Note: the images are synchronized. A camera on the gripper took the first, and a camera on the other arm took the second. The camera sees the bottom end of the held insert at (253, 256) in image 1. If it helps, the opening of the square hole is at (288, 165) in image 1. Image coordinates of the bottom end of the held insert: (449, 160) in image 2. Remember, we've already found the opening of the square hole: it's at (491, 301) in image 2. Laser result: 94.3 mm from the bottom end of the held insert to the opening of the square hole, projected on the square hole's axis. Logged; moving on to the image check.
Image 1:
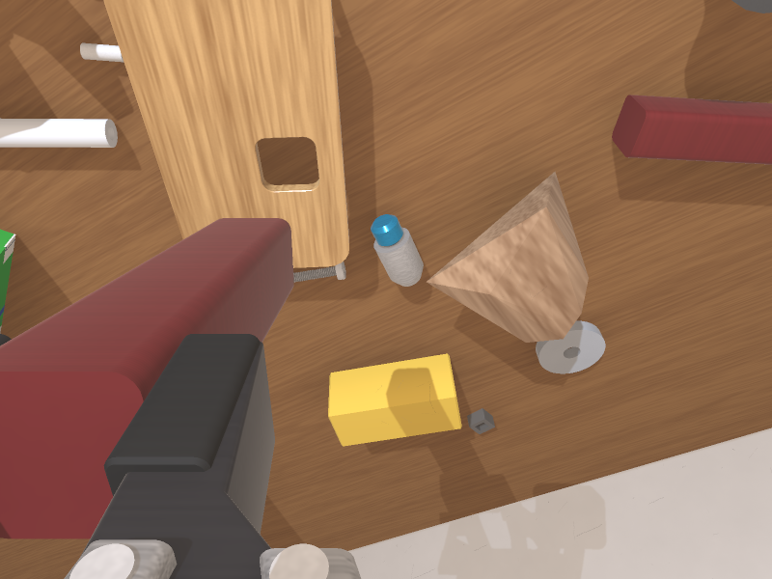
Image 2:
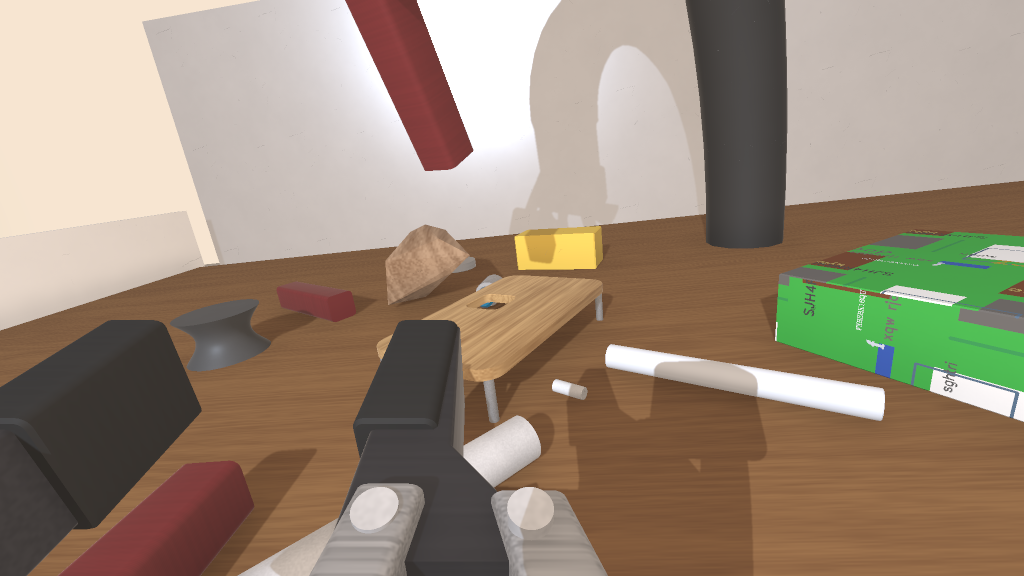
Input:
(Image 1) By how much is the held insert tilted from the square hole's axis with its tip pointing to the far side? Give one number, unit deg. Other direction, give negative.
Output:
23

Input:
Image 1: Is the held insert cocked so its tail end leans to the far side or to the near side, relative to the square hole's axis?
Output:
near side

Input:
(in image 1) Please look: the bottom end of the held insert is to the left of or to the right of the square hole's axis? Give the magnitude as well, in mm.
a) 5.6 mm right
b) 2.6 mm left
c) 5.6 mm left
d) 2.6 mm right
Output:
c

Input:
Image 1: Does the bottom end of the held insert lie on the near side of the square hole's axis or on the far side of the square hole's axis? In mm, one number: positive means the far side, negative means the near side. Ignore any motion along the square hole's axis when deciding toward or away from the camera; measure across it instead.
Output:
-19.3

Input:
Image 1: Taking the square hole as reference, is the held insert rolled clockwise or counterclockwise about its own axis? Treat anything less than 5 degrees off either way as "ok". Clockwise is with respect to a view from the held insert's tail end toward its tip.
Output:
ok

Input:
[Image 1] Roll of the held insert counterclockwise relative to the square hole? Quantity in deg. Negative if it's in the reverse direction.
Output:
-1

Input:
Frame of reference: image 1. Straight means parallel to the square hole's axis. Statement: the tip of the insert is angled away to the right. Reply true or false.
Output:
true

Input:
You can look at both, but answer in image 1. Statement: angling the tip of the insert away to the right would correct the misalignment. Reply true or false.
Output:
false
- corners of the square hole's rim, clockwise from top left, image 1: (253, 139), (314, 137), (320, 190), (263, 192)
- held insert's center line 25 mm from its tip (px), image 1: (231, 279)
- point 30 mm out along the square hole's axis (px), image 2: (485, 258)
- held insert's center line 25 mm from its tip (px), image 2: (431, 118)
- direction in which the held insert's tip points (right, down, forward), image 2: [0.30, 0.74, 0.60]
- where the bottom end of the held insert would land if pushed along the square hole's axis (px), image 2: (472, 311)
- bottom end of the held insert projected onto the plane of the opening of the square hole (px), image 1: (283, 124)

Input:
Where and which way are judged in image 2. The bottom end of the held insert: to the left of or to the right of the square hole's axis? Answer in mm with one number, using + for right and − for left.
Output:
-13.4

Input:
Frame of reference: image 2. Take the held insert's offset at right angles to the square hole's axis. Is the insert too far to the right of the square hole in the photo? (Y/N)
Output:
N
